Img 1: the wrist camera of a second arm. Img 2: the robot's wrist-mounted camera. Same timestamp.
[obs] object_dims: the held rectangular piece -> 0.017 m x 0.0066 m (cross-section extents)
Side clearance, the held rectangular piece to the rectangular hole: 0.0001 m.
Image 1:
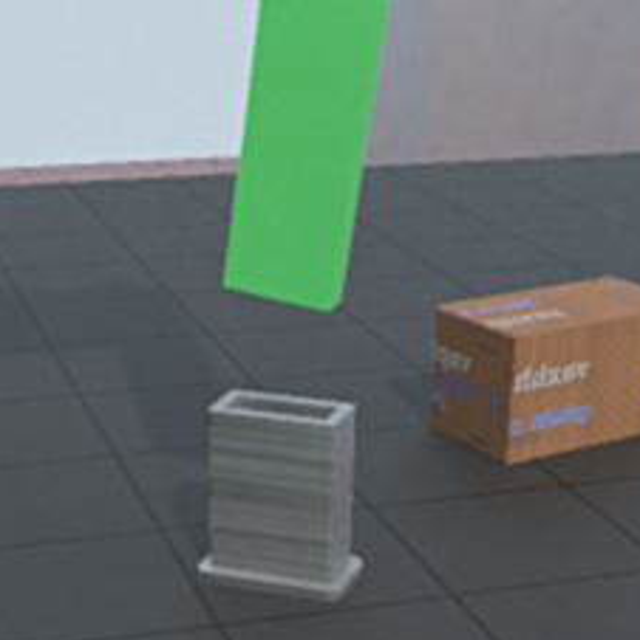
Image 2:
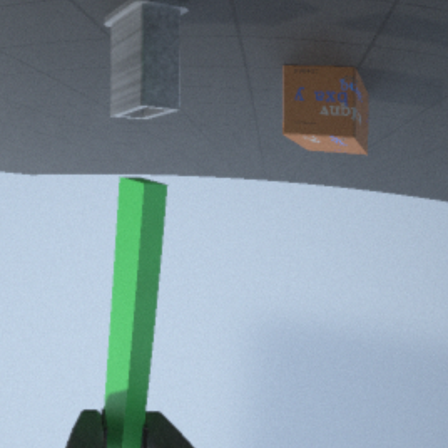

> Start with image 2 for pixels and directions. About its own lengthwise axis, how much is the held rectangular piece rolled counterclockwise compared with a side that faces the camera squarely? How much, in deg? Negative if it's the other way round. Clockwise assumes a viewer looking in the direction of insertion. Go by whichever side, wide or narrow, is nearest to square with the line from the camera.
-24
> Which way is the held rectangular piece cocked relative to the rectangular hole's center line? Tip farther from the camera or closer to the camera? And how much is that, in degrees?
closer, 7 degrees
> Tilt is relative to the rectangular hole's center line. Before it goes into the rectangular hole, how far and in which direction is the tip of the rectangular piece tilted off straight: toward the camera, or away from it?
7° toward the camera
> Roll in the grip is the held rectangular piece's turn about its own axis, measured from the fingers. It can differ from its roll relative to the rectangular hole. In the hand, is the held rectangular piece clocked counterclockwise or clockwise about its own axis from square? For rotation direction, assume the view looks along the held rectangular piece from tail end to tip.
clockwise
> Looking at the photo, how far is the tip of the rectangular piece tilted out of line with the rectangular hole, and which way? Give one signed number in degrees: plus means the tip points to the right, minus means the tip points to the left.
3°
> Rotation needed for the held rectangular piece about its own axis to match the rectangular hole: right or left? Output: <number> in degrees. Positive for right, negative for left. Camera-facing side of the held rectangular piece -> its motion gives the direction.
+1
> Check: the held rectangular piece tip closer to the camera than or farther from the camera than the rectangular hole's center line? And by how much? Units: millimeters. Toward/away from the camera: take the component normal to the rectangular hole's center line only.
0 mm
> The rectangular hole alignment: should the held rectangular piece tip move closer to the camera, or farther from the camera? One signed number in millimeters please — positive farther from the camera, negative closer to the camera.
0
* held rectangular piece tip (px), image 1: (282, 293)
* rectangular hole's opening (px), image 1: (282, 407)
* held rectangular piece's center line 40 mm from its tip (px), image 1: (322, 17)
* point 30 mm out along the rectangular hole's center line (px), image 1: (283, 216)
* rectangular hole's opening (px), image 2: (143, 113)
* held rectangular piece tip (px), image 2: (142, 180)
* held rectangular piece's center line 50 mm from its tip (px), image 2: (129, 354)
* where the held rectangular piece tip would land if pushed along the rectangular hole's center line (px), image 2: (143, 113)
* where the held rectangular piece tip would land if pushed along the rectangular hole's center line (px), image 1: (281, 407)
